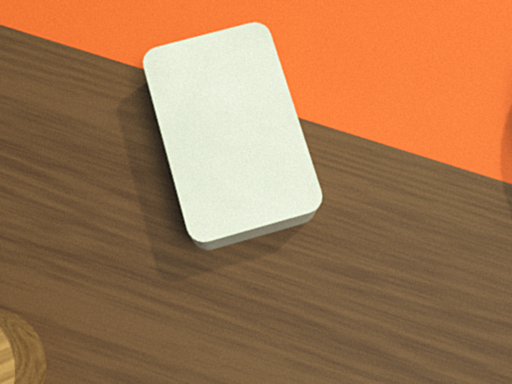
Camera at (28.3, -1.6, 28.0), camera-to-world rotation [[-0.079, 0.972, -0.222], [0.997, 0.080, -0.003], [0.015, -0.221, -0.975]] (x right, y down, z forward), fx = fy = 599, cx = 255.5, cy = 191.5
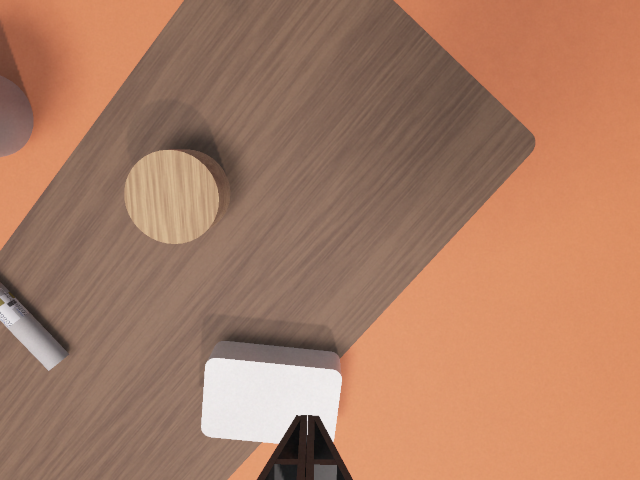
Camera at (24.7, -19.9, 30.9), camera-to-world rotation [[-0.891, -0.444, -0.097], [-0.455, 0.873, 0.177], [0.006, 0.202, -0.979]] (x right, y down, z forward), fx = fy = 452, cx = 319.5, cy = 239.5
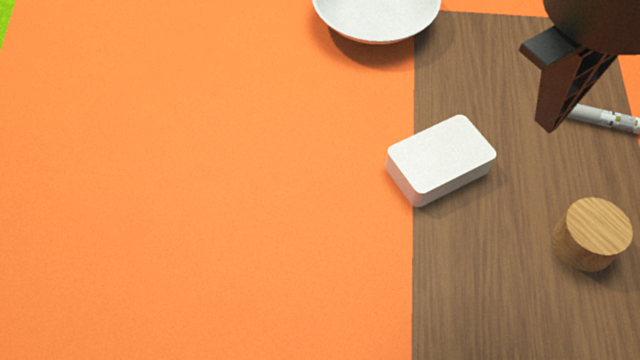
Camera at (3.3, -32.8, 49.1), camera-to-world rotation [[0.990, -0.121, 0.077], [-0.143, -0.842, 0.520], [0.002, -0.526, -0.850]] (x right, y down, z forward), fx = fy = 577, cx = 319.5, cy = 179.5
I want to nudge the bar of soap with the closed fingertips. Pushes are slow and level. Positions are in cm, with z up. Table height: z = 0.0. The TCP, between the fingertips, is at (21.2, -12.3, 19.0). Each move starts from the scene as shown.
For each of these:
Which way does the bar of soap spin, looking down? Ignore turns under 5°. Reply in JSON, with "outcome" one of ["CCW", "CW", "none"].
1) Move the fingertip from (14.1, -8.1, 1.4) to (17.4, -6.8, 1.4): {"outcome": "CCW"}
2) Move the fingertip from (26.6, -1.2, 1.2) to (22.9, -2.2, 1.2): {"outcome": "none"}
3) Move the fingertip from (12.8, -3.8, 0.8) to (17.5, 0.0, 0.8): {"outcome": "CW"}
